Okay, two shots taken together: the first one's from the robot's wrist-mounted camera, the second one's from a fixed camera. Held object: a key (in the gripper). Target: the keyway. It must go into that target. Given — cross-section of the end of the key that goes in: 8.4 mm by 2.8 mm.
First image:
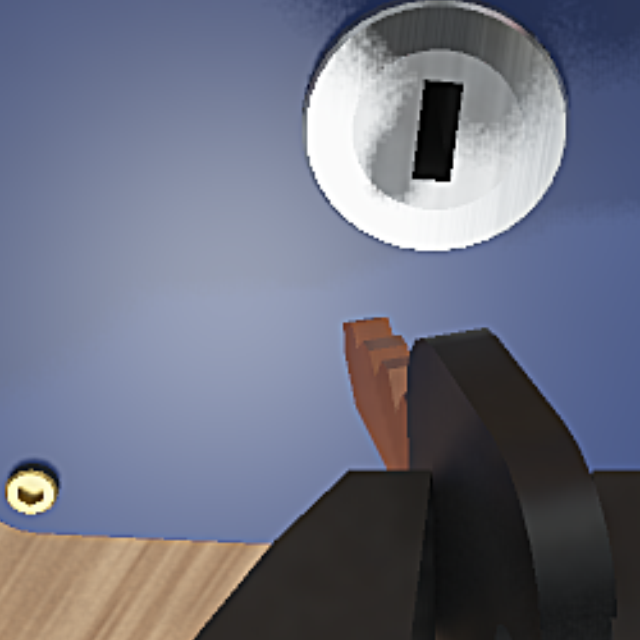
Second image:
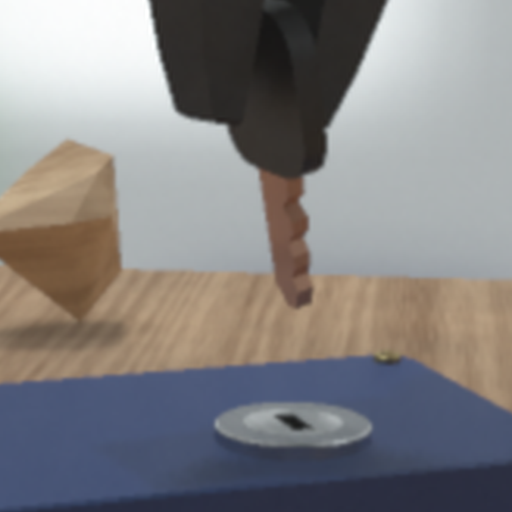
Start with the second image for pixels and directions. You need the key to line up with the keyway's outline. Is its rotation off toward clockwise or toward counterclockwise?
It's off toward counterclockwise.
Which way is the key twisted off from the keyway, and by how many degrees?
Counterclockwise, 8.0°
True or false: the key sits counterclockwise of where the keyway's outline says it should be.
True.
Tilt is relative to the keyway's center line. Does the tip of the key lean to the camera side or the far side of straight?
It leans to the far side, by 9.4°.
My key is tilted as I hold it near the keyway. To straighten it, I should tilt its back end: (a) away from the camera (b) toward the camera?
a
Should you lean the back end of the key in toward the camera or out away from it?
away
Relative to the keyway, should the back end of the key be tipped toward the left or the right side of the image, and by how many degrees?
Toward the right side, 9.8 degrees
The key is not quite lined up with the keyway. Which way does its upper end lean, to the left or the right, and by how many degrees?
To the left, 9.8°
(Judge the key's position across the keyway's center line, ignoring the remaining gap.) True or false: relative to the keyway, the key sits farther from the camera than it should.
True
